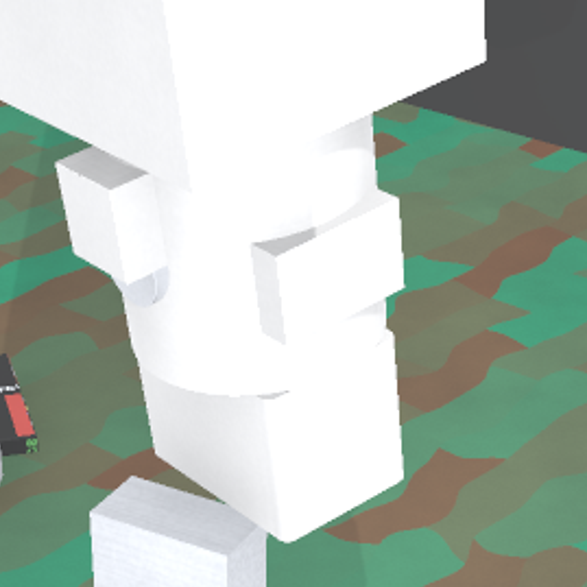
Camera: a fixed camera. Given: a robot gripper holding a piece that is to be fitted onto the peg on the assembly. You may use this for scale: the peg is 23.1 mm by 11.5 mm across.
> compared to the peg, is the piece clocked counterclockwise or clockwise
clockwise

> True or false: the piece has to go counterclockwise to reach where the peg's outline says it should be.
True.

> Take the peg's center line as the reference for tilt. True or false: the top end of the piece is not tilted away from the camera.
True

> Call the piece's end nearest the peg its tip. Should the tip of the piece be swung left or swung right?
It should be swung left.

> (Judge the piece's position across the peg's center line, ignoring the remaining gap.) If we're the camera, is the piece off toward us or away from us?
away from us

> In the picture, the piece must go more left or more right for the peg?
More left

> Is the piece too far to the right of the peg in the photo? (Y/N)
Y
